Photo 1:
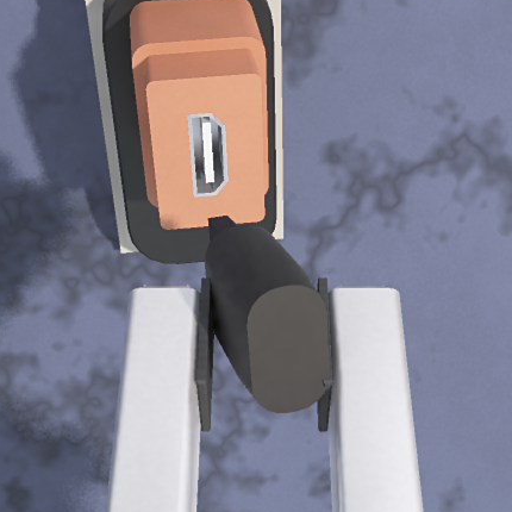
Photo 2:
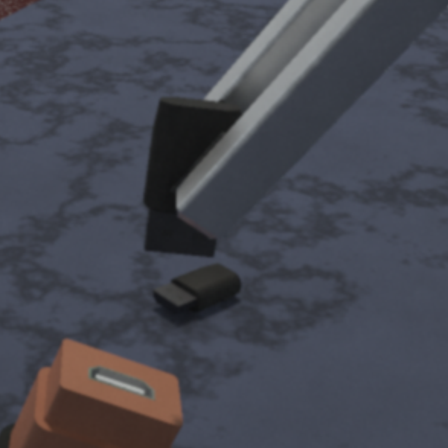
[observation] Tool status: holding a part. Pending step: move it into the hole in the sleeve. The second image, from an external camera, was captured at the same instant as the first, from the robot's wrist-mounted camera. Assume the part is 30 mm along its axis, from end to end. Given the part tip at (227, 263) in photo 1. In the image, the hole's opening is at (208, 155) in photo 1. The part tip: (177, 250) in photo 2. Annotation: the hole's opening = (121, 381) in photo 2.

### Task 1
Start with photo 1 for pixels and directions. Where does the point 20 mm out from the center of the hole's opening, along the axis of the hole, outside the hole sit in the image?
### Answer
(219, 220)
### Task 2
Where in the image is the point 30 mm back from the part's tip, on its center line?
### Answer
(288, 350)
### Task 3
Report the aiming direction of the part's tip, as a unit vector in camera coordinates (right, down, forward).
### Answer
[-0.26, -0.38, 0.89]
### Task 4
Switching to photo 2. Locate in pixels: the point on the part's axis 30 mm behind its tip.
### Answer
(199, 104)
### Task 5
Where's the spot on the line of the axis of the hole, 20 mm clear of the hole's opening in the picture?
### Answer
(158, 308)
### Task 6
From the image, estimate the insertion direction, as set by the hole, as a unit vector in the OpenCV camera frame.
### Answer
[-0.37, 0.83, 0.42]
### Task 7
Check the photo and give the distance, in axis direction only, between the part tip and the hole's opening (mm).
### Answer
33.9 mm
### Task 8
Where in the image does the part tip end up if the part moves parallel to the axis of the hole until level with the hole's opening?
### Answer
(114, 378)
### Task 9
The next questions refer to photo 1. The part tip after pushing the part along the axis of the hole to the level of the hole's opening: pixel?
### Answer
(207, 146)
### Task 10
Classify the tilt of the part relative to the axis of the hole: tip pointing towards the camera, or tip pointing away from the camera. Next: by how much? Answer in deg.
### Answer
away, 15 deg
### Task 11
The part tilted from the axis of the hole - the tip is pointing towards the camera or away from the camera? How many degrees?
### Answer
away, 15 deg
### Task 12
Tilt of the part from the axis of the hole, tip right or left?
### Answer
left
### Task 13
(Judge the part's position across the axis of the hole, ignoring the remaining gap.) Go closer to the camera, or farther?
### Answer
Farther.
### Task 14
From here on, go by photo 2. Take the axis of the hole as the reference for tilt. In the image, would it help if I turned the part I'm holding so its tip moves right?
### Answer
No
